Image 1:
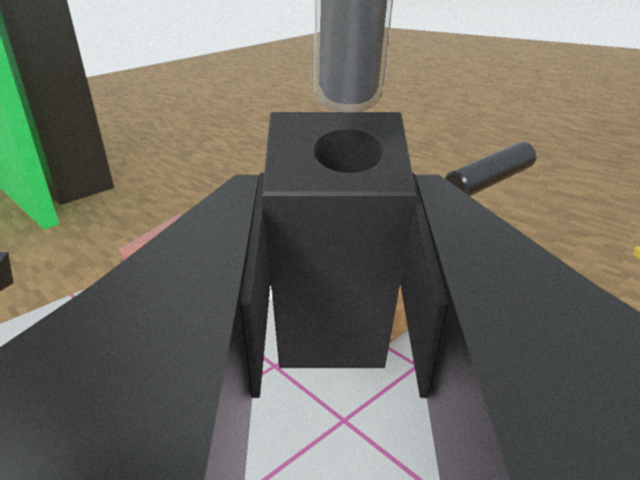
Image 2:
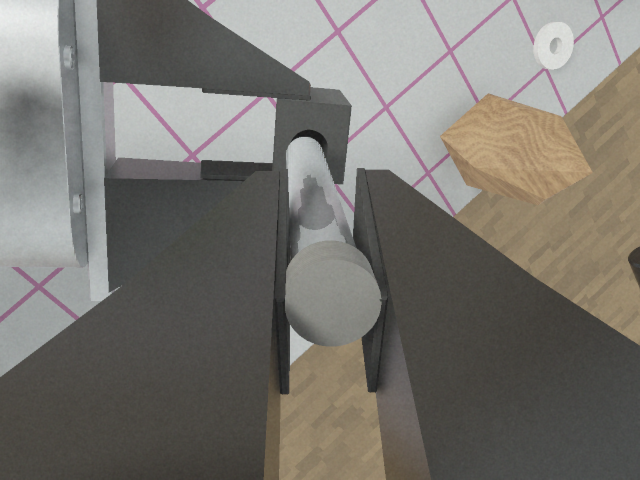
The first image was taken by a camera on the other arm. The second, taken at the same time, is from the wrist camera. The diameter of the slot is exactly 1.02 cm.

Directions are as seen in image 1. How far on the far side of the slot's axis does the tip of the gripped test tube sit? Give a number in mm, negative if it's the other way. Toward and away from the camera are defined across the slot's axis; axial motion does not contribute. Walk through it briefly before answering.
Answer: Leading end at [348, 95], slot at [348, 150]
Gap along the axis ≈ 10.1 mm
Pushed straight in, it lands at [345, 155]
Its miss has a component of 5.8 px closer to the camera
Scale that way ≈ 4.32 px/mm
Offset = 5.8 / 4.32 = 1.3 mm
Answer: -1.3
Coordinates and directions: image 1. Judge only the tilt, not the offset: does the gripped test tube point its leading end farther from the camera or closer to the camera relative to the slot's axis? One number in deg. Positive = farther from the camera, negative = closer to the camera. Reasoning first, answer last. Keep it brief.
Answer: If it were straight, the gripped test tube would be seen about 57° from end-on
It's seen about 59° from end-on
Its rear end leans 59 - 57 = 2° farther from the camera, so its leading end points closer to the camera
Answer: -2
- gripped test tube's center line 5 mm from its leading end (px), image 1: [350, 60]
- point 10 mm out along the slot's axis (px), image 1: [351, 90]
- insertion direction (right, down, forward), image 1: [0.00, 0.68, 0.74]
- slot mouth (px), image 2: [308, 149]
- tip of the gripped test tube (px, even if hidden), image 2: [304, 154]
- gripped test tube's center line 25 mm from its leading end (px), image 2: [309, 180]
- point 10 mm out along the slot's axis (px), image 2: [309, 156]
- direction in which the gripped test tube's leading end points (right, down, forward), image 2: [-0.06, -0.35, 0.93]
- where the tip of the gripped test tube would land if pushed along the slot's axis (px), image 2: [304, 146]
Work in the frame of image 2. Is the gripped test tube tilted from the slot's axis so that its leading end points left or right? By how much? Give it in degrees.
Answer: 2 deg left
